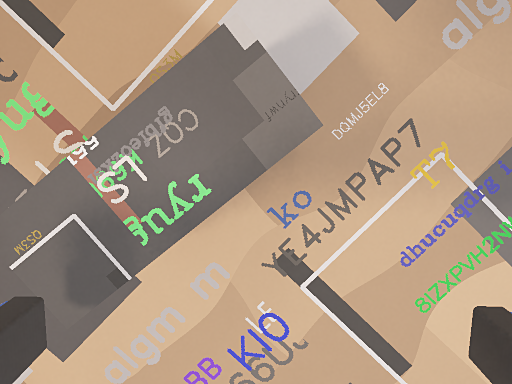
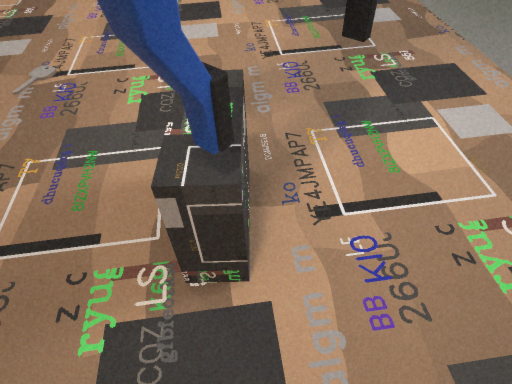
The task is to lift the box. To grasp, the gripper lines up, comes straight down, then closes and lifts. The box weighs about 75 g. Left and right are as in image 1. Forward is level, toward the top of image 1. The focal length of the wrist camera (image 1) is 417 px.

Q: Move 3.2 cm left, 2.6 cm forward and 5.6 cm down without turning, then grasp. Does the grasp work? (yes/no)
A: yes

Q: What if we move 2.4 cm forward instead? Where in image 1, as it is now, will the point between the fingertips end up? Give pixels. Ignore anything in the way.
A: (257, 234)

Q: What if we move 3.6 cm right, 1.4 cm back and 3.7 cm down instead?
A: (363, 313)
